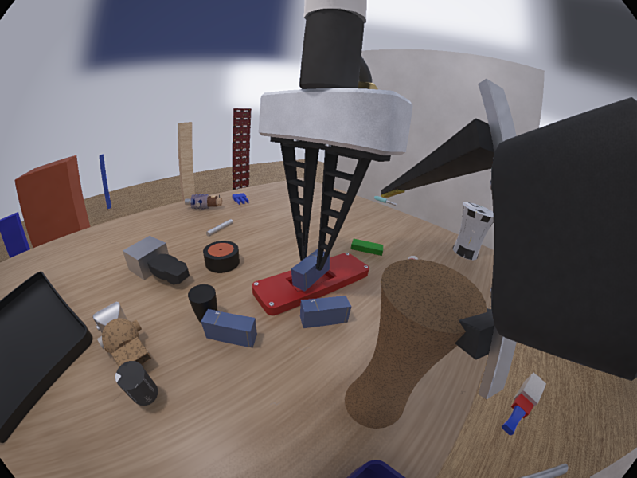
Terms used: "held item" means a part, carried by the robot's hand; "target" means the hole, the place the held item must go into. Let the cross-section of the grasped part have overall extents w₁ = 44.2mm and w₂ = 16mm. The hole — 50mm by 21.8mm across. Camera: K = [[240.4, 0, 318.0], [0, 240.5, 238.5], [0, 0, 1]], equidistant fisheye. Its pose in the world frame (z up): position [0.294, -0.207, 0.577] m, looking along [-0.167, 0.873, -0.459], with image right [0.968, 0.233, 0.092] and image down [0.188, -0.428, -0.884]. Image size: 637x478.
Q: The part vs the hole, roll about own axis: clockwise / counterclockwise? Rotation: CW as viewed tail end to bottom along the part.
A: Counterclockwise
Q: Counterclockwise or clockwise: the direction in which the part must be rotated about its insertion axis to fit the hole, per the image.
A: clockwise
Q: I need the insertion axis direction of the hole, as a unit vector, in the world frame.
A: [0.00, 0.00, -1.00]
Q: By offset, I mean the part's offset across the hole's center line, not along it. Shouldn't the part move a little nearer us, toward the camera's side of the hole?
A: No
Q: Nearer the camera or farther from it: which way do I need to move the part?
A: Farther from it.
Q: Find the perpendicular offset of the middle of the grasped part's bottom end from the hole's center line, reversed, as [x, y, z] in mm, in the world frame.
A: [-1.5, 7.2, 0.0]
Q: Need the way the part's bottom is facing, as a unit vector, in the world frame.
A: [0.10, 0.09, -0.99]
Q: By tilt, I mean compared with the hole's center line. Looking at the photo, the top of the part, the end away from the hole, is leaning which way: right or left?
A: left
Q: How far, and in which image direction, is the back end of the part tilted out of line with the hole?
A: 6° to the left
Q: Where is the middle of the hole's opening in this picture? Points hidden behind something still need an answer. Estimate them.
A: x=311, y=277
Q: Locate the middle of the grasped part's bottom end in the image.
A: x=311, y=277
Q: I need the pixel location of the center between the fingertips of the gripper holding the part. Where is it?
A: x=311, y=264
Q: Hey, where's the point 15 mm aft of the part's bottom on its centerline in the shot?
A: x=311, y=266
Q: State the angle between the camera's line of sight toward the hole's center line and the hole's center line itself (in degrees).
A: 53
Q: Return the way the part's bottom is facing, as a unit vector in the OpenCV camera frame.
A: [0.02, 0.86, 0.51]
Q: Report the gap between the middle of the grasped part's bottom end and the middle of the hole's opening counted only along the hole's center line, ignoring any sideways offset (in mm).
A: 5.8
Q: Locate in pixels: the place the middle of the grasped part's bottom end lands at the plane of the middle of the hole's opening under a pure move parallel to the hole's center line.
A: x=311, y=281
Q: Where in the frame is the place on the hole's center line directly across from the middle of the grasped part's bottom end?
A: x=312, y=273
